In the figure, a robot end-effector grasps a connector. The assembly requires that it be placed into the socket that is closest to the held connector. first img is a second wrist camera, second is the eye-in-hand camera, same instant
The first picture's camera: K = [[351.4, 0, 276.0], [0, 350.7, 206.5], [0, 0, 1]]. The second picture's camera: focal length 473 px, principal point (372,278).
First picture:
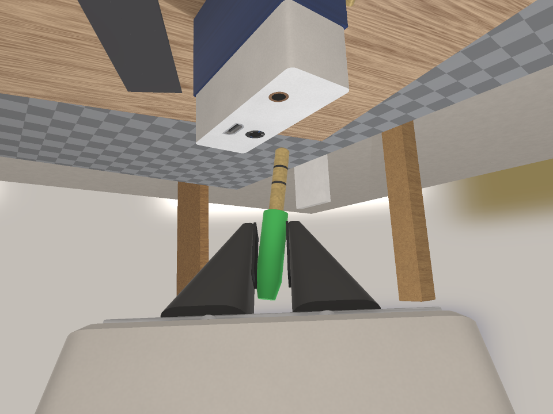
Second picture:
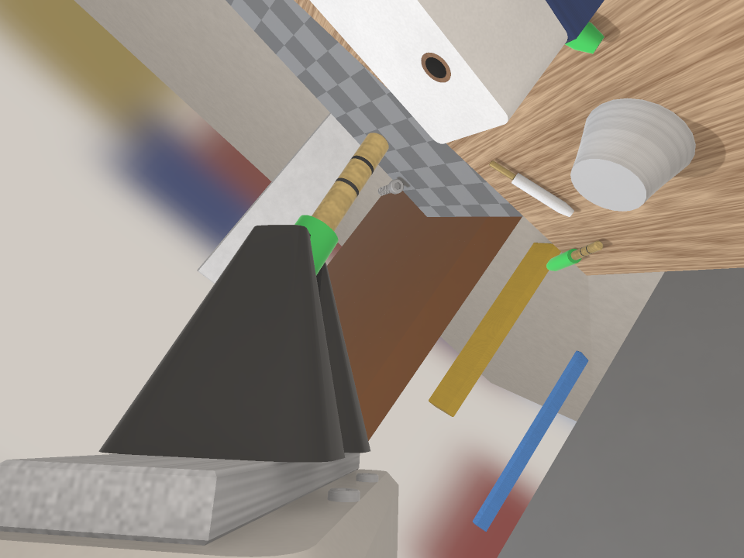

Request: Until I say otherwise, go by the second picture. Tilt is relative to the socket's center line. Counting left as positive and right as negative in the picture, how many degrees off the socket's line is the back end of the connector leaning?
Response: -4°

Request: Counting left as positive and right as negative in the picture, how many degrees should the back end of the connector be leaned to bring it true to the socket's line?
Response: 4°

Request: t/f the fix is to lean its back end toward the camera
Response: false

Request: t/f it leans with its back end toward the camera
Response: true
